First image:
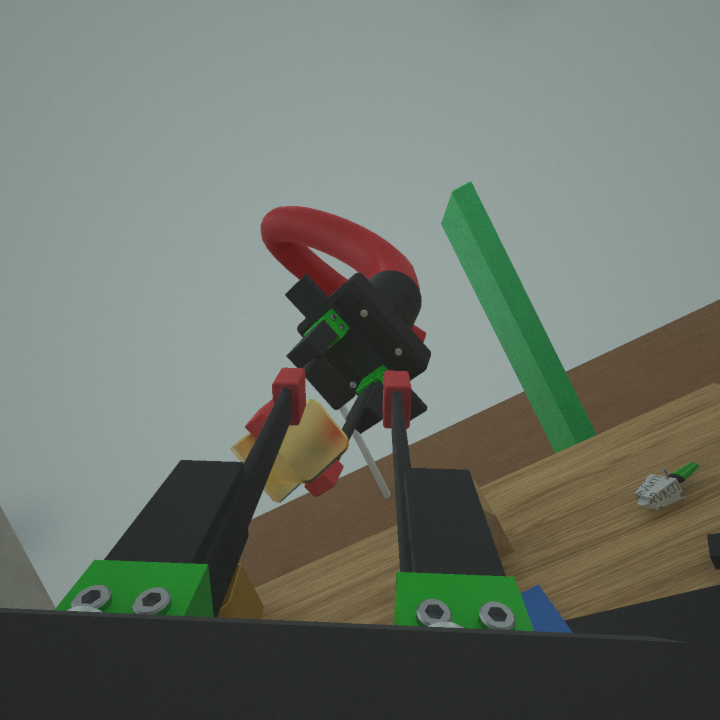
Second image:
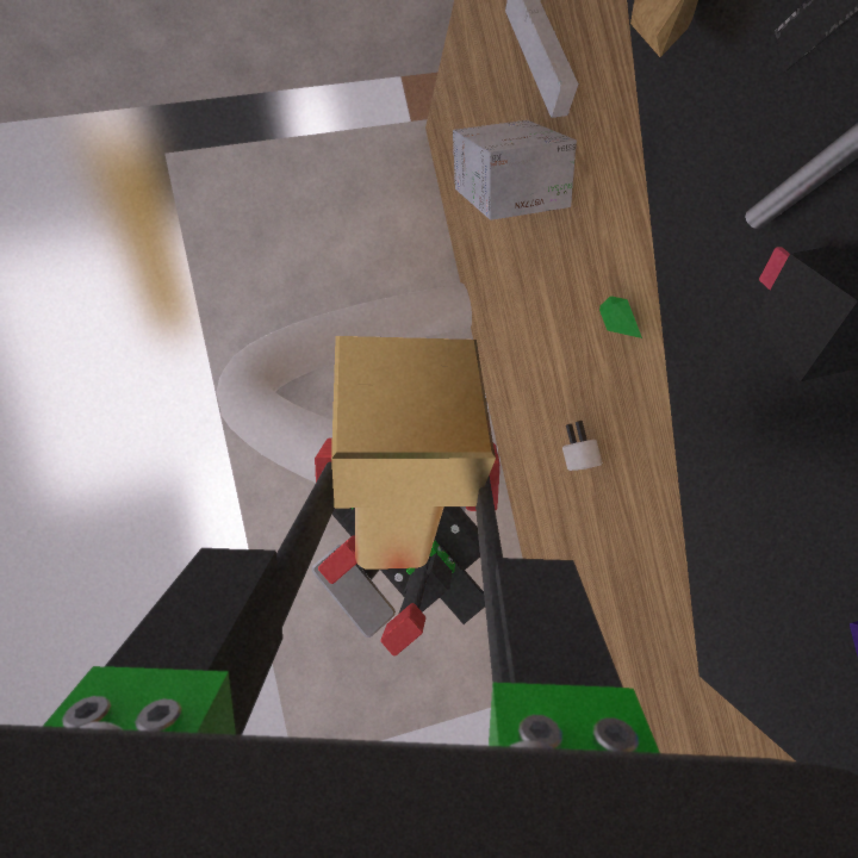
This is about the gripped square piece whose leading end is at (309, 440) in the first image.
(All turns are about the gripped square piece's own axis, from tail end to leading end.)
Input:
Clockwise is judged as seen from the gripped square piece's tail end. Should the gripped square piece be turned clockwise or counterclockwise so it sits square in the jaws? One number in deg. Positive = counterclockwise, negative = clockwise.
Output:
-6

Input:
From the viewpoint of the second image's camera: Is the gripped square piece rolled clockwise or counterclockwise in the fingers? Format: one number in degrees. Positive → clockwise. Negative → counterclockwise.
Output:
-6

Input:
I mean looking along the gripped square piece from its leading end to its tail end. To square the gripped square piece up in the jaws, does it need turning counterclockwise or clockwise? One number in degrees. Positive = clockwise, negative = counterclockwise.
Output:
-6
